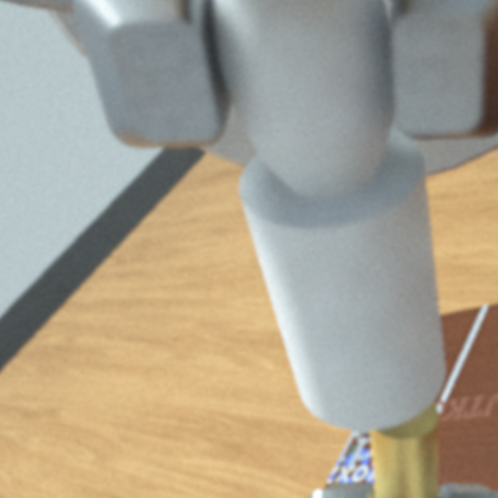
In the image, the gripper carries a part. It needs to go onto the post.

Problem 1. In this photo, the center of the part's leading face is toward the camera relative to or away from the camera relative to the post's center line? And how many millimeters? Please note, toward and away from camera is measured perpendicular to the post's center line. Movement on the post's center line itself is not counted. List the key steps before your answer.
Leading end at (372, 377), post at (403, 414)
Gap along the axis ≈ 4.0 mm
Pushed straight on, it lands at (375, 414)
Its miss has a component of 2.4 px away from the camera
Scale that way ≈ 8.14 px/mm
Offset = 2.4 / 8.14 = 0.3 mm
Answer: Away, 0.3 mm

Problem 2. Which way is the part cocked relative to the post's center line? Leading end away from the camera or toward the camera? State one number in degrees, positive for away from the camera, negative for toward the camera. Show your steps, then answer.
If it were straight, the part would be seen about 50° from end-on
It's seen about 46° from end-on
Its tail end leans 50 - 46 = 4° toward the camera, so its leading end points away from the camera
Answer: 4

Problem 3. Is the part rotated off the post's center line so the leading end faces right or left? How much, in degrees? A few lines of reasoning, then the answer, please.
Leading end at (372, 377)
20 mm back along its center line: (326, 147)
If it were straight, that would be at (354, 133)
The difference has a component of 28.4 px left
At about 16.16 px/mm, that's 28.4 / 16.16 = 1.8 mm
Its tail end leans asin(1.8 / 20) = 5° that way, so its leading end points right
Answer: Right, 5°

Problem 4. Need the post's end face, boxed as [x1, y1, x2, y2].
[368, 391, 438, 439]

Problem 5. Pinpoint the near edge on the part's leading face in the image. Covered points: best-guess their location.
(375, 432)

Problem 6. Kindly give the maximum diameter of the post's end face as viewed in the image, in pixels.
70 px

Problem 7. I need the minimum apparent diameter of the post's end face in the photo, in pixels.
48 px

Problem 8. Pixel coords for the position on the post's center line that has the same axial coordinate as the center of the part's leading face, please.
(402, 378)
